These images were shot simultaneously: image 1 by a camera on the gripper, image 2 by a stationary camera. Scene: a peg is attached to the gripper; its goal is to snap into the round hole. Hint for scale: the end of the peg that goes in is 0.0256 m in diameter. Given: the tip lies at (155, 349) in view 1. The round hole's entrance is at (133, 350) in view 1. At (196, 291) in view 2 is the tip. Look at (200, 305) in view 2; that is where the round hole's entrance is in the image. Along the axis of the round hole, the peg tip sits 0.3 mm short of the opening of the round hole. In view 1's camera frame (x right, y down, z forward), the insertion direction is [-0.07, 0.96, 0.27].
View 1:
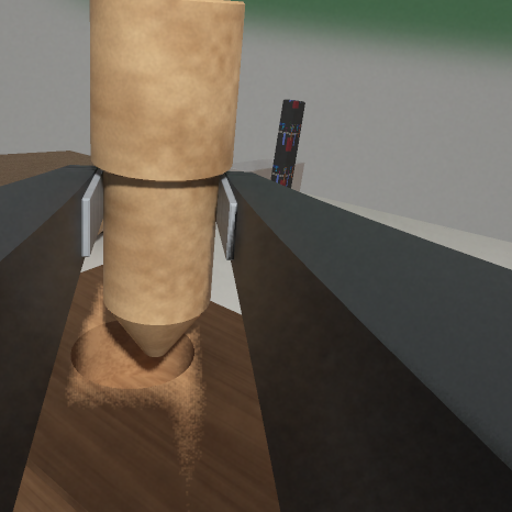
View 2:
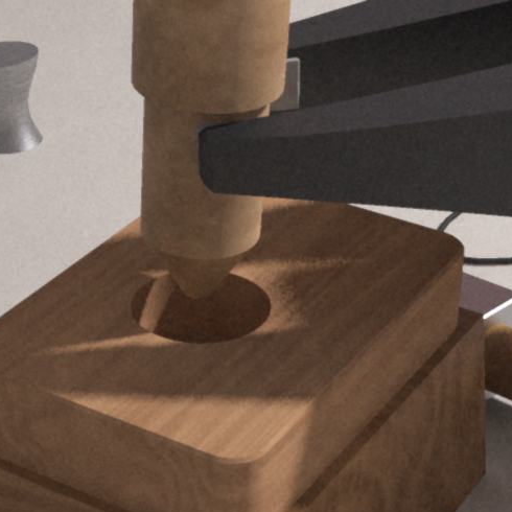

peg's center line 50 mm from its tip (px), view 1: (162, 156)
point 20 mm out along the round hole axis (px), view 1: (135, 276)
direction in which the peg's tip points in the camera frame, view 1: [-0.07, 0.95, 0.31]
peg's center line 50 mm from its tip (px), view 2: (207, 79)
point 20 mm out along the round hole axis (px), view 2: (201, 223)
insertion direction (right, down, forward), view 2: [-0.01, 0.85, 0.52]
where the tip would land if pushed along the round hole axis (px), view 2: (196, 292)
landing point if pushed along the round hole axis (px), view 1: (155, 350)
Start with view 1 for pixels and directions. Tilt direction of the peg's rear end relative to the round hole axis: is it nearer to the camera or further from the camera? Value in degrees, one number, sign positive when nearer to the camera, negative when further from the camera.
2
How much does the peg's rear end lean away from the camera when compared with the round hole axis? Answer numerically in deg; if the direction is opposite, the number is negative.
-2
